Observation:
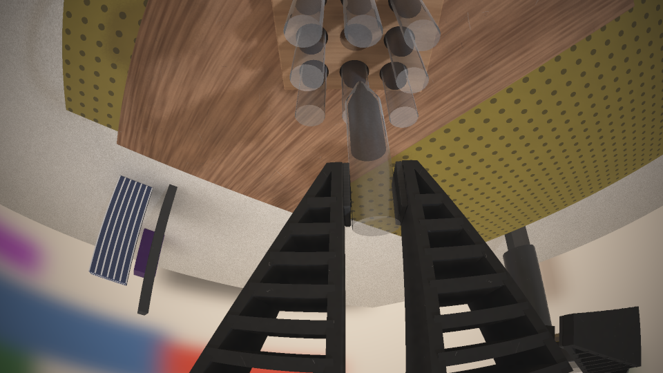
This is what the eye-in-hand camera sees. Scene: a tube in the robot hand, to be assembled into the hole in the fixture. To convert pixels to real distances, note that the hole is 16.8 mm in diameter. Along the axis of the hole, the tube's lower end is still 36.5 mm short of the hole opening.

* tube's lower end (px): (360, 84)
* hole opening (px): (356, 37)
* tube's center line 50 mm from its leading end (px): (371, 180)
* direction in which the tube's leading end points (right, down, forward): [-0.01, -0.85, 0.53]
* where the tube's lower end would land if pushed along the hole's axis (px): (356, 43)

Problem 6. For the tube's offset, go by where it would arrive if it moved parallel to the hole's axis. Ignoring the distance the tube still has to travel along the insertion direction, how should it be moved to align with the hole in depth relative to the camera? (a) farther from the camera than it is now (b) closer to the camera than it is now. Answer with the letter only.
b

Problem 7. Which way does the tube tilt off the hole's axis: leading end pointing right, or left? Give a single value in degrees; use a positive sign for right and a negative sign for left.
-1
